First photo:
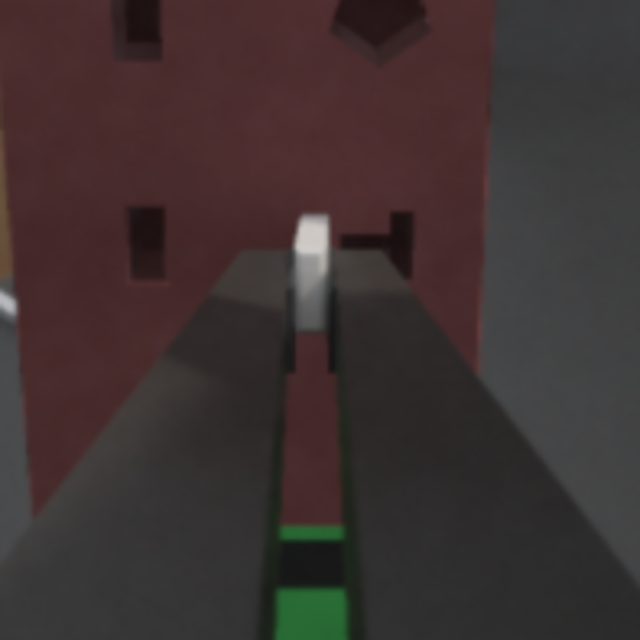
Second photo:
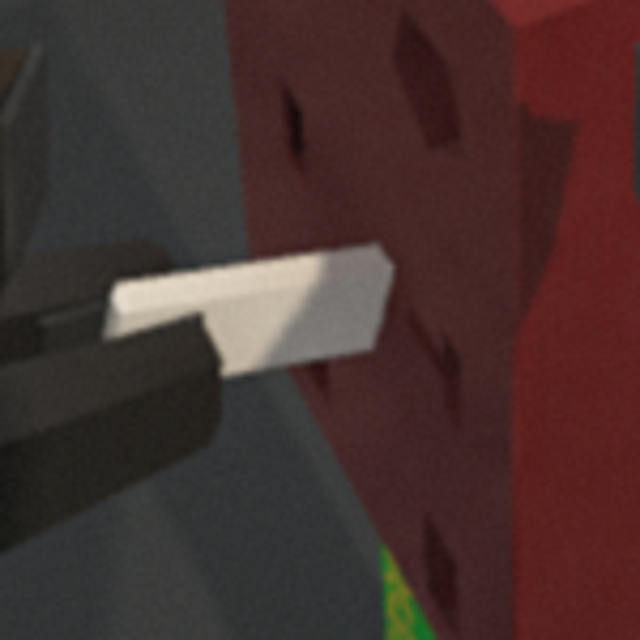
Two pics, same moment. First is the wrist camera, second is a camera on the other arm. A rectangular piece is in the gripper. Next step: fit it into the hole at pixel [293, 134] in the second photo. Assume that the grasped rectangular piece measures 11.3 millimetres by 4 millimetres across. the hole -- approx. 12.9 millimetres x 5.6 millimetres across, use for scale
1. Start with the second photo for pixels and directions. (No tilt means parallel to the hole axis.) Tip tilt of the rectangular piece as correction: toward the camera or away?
As correction, the tip should be tilted 11° toward the camera.
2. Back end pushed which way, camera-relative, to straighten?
Away from the camera.
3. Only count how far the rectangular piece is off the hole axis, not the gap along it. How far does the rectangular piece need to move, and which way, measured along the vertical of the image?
20.4 mm toward the top
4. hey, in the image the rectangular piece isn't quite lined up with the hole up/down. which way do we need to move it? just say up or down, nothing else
up
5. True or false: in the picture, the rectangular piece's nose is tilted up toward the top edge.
False
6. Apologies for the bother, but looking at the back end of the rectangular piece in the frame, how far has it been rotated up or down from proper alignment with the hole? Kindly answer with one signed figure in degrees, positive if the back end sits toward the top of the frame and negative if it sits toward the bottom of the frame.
+11°
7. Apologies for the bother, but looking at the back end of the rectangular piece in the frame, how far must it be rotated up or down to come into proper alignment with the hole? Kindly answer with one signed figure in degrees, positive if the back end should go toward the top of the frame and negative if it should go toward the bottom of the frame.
-11°
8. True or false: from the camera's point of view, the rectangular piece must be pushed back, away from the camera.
True
